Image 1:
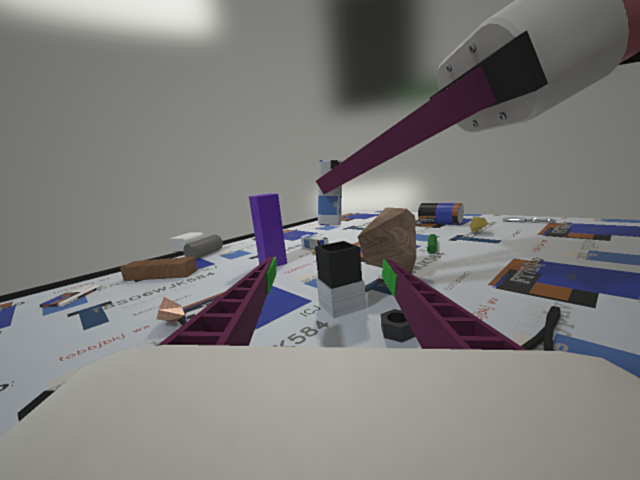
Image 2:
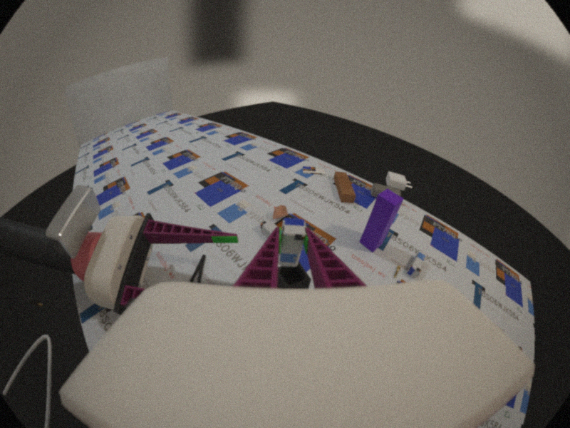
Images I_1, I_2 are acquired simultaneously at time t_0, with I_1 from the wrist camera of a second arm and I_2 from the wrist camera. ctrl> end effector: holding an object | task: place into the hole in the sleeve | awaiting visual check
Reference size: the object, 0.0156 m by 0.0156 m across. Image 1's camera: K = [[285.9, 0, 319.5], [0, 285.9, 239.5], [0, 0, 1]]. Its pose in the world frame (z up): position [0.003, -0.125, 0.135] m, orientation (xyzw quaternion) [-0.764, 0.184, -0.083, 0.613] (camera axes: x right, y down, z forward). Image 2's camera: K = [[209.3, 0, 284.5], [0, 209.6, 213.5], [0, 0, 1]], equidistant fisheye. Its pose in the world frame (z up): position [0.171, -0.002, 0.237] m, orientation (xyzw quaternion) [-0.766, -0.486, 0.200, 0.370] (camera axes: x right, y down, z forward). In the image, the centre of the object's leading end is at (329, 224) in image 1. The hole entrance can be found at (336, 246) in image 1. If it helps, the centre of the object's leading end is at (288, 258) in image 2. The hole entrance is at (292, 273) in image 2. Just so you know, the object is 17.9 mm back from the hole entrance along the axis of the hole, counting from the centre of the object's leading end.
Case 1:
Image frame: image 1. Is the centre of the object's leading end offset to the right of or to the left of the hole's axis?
left
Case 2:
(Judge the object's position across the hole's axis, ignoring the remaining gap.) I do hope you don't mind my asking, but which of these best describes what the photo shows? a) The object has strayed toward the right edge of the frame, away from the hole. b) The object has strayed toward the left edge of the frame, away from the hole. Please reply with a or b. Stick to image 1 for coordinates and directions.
b
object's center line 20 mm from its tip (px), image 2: (290, 245)
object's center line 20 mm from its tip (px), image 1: (330, 194)
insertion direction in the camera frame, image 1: [0.10, 0.97, 0.23]
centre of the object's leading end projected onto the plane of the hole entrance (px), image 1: (332, 248)
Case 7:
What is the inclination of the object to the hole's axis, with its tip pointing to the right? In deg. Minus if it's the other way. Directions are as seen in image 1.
-5.9
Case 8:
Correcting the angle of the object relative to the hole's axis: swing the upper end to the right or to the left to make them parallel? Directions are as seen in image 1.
left
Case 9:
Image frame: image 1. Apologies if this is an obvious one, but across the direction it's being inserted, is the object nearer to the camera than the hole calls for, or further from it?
nearer
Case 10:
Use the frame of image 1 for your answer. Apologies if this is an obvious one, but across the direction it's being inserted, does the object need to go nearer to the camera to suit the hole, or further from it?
further
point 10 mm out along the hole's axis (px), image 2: (293, 267)
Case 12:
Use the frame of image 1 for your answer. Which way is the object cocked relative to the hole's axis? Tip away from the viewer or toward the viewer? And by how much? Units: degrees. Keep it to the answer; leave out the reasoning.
toward, 2.1 deg
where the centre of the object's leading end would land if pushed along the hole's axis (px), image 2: (286, 270)
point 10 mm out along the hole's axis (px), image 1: (335, 233)
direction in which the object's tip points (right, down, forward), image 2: [-0.09, 0.69, 0.72]
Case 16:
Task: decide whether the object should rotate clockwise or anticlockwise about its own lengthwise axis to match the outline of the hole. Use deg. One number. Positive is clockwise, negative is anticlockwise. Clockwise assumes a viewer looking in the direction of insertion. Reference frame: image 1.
-26.9
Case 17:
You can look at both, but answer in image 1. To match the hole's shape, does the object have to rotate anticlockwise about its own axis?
yes
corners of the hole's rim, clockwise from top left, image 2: (277, 269), (297, 262), (307, 278), (287, 286)
